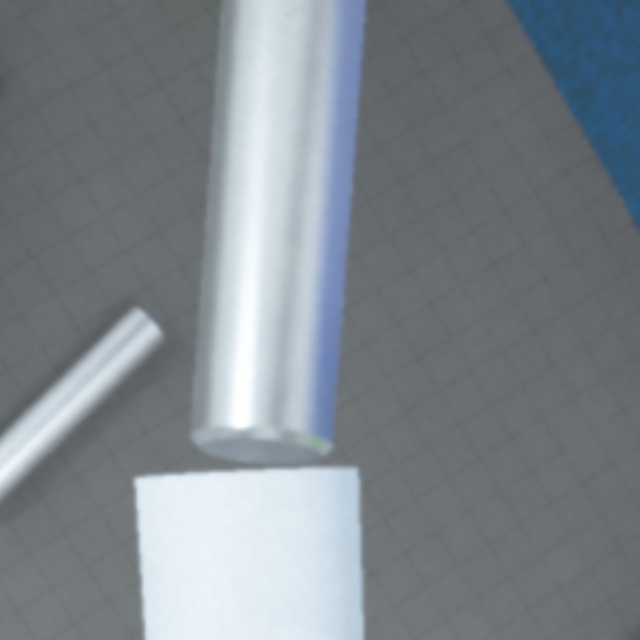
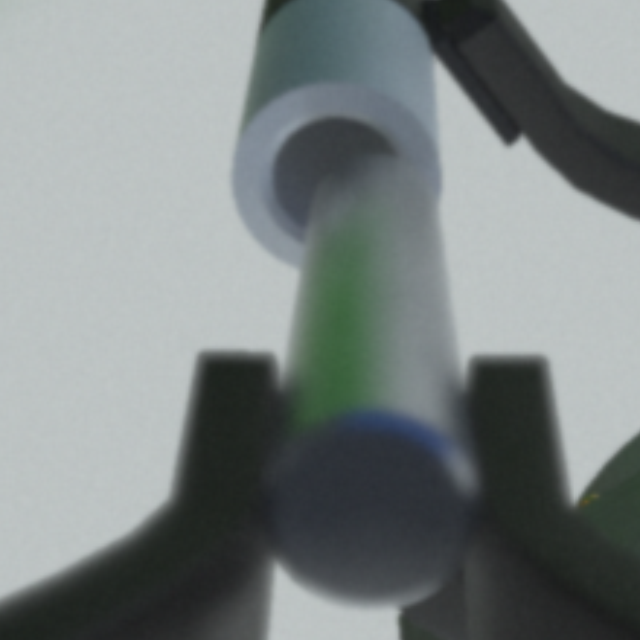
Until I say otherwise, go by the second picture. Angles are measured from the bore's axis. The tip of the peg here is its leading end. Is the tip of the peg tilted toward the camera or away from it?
away
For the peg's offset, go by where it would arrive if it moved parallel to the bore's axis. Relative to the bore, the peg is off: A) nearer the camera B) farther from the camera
B
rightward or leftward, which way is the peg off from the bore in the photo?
rightward
